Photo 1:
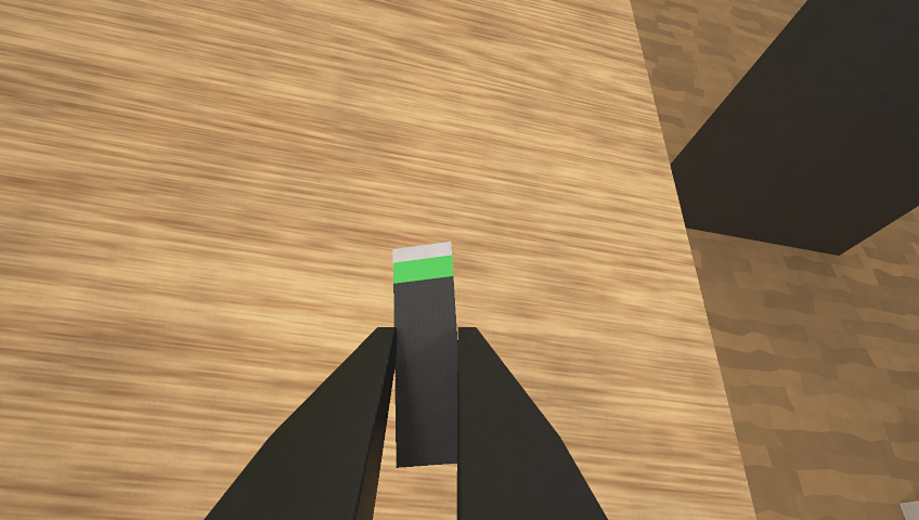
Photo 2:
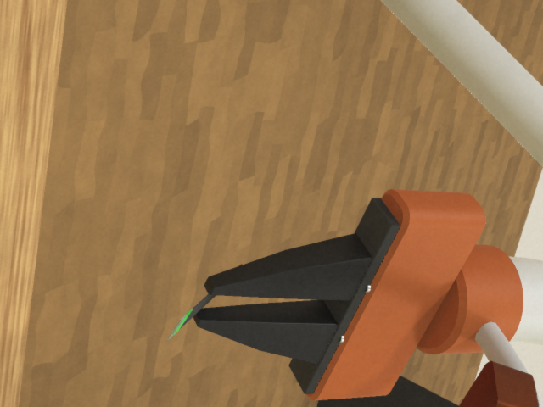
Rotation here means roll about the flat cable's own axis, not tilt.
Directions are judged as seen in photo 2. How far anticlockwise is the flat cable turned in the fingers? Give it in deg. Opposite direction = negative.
-10
